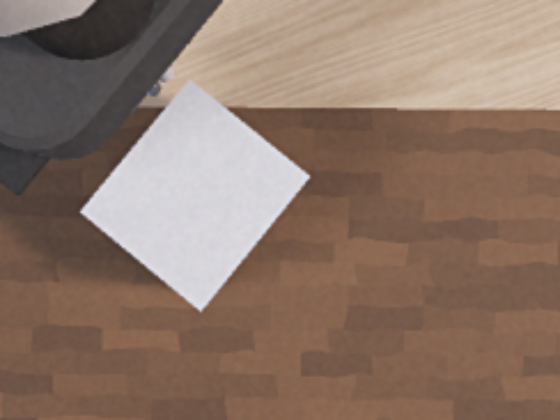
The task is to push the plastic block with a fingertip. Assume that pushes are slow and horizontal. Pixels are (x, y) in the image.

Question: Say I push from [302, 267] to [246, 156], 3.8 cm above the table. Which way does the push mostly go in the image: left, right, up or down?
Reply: up

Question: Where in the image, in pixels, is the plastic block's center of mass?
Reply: [201, 196]

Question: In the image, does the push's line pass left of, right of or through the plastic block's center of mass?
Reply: Right of it

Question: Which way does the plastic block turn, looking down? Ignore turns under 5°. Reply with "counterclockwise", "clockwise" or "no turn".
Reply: counterclockwise
